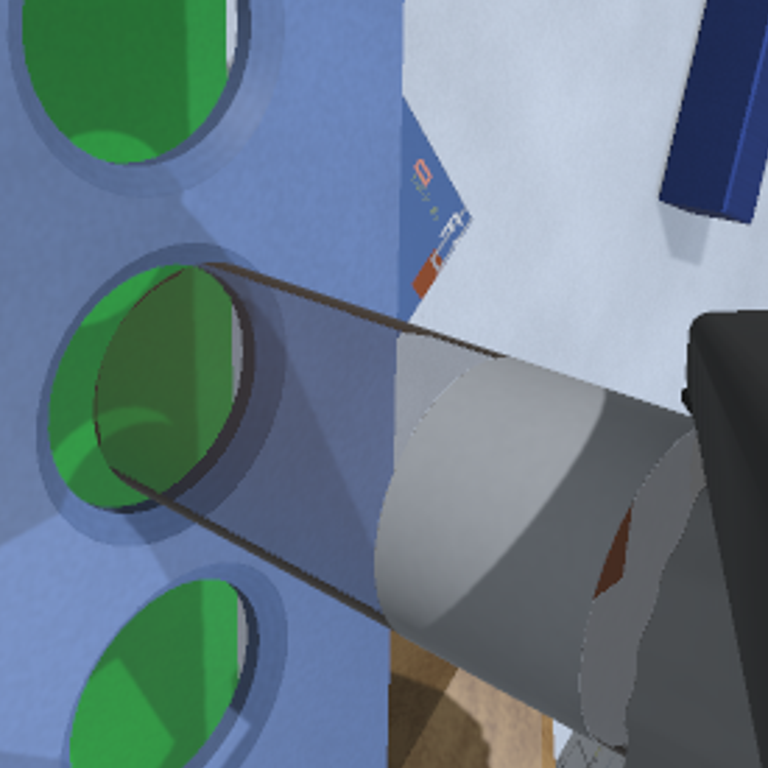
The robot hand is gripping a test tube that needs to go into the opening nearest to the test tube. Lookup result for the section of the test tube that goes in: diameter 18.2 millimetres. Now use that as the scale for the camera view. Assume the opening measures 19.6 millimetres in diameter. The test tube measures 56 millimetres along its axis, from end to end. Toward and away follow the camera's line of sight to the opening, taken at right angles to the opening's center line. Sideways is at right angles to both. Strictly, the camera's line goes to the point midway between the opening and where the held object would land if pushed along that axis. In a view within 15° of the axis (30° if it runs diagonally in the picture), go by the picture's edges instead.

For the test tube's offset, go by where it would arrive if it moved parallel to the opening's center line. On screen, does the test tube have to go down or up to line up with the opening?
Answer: Down
